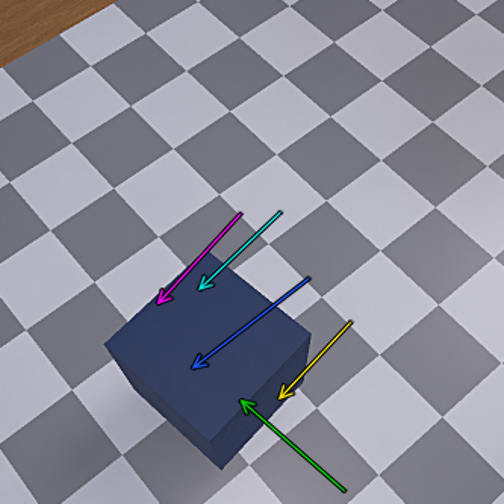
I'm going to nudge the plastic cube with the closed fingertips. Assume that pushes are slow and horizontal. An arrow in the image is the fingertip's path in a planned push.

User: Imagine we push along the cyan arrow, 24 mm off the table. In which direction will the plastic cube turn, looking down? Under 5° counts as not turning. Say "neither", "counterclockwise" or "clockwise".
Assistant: counterclockwise
